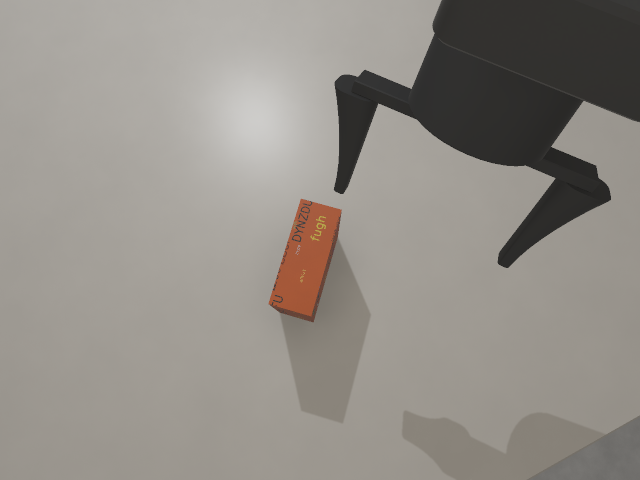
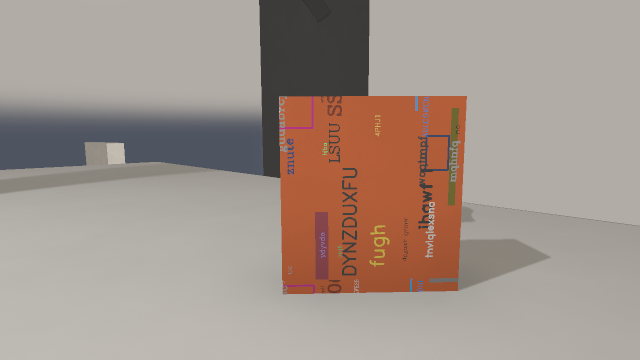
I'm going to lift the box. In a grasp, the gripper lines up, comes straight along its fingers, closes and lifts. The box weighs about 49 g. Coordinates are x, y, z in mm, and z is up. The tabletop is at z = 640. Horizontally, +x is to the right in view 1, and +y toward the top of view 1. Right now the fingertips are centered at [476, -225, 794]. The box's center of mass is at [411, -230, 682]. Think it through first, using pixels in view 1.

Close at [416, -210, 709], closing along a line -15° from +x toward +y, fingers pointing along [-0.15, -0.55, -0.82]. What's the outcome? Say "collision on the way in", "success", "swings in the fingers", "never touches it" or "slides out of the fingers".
Open fingertips: [255, 218] and [372, 249]
Their height above the table: 69 mm
Way in: clear.
The fingers overlap it by 23 mm from their tips.
Width at the pads: 29 mm
Once gripped, the pads press on it head-on.
Weight: about 49 g
Center of mass: [307, 266]
The pads can hold that.
Answer: success
